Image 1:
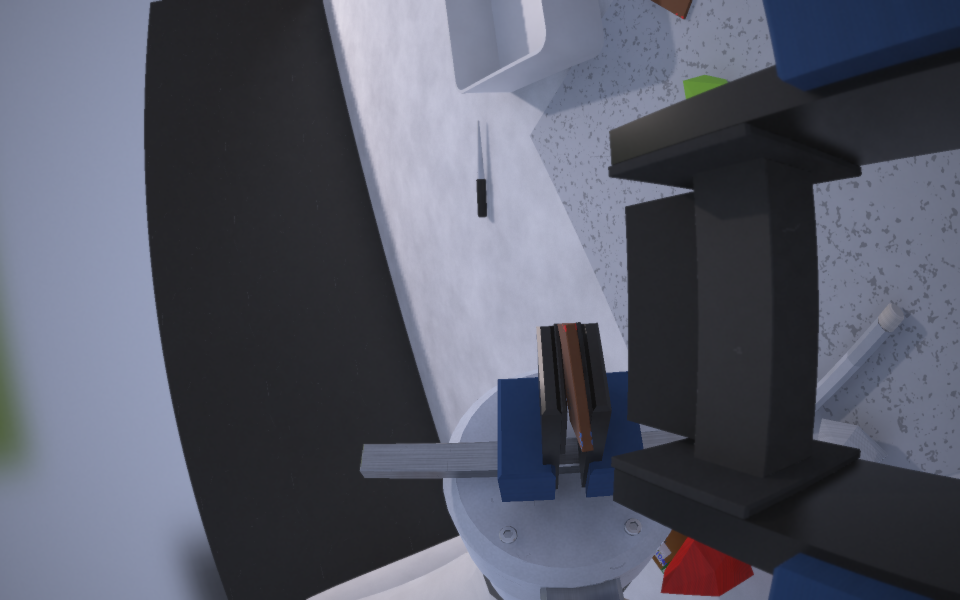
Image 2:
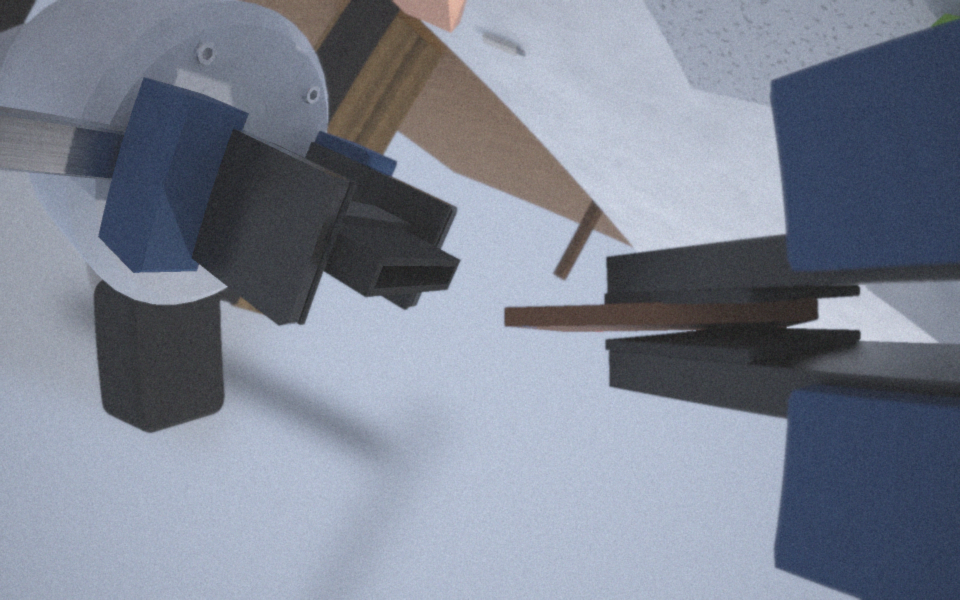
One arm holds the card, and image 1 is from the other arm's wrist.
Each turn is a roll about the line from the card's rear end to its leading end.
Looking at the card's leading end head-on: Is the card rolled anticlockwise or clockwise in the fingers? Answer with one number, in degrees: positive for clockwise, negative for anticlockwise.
-5.4

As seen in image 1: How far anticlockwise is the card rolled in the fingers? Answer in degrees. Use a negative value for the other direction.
5.4
